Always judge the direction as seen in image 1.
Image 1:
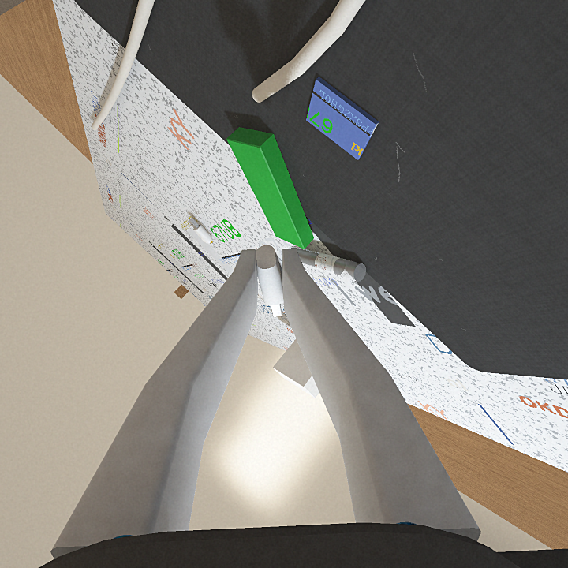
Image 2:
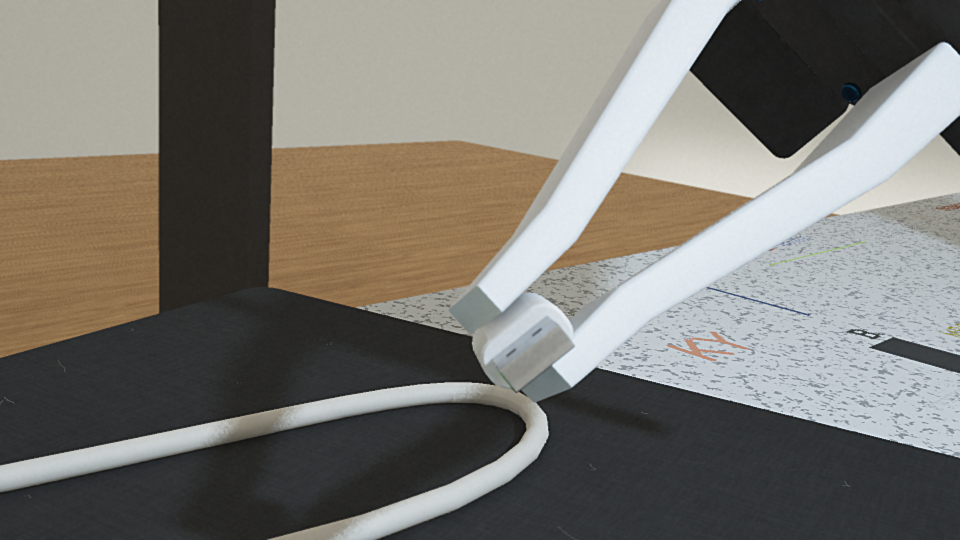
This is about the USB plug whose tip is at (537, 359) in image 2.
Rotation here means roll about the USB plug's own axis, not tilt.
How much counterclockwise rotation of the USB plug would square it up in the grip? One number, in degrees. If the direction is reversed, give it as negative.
-5
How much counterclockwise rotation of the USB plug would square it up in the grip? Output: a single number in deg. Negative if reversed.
-5
